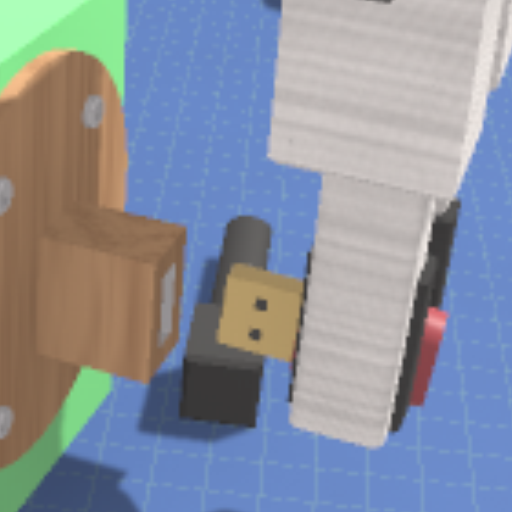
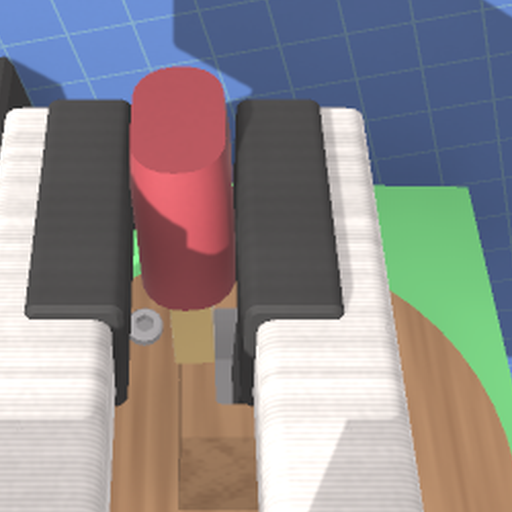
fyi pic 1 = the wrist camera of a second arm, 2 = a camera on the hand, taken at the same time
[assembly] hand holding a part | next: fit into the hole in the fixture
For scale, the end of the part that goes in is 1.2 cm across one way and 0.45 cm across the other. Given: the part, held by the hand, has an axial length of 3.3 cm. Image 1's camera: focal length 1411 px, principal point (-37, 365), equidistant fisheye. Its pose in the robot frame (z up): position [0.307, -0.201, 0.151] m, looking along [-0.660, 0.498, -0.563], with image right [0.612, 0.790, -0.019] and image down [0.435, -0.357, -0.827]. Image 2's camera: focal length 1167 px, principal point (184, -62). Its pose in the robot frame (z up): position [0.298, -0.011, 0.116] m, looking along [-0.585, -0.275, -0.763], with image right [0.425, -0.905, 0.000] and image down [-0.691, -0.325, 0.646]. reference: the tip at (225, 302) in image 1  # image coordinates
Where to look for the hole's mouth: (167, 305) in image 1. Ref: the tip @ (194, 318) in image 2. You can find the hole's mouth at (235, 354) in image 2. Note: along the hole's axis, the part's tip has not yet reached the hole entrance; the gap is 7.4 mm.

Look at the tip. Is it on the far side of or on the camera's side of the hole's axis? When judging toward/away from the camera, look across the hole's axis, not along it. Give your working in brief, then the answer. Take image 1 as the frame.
Image 1: tip at (225, 302), hole at (167, 305)
Image 2: tip at (194, 318), hole at (235, 354)
Let g be the gap along the axis, d the offset away from image 1's camera, and s the offset downward in image 1
s ≈ -2.6 mm
In image 1 it looks 8.3 mm out along the axis: 0.96 g + 0.28 d = 8.3
In image 2 it looks -5.1 mm across the axis (right is positive): -0.9 d + 0.44 s = -5.1
Solving: g = 7.4 mm, d = 4.4 mm
Answer: far side

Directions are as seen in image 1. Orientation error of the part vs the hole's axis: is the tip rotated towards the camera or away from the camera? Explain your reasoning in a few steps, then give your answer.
If it were straight, the part would be seen about 76° from end-on
It's seen about 82° from end-on
Its back end leans 82 - 76 = 6° away from the camera, so its tip points towards the camera
Answer: towards

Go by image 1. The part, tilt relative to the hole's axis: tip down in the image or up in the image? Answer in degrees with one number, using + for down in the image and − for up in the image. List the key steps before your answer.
Tip at (225, 302)
30 mm back along its center line: (418, 355)
If it were straight, that would be at (418, 352)
The difference has a component of 2.8 px down in the image
At about 6.87 px/mm, that's 2.8 / 6.87 = 0.4 mm
Its back end leans asin(0.4 / 30) = 1° that way, so its tip points up in the image
Answer: -1
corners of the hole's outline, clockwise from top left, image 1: (175, 261), (170, 332), (158, 348), (163, 276)
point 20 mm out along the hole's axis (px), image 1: (295, 338)
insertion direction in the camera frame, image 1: [-0.88, -0.25, 0.40]
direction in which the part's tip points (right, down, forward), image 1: [-0.91, -0.27, 0.30]
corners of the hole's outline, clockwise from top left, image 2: (213, 307), (254, 308), (259, 404), (215, 403)
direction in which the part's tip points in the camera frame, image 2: [0.06, 0.80, 0.59]
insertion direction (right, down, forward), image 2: [-0.02, 0.76, 0.65]
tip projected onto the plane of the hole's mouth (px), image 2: (193, 352)
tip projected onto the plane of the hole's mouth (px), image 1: (179, 290)
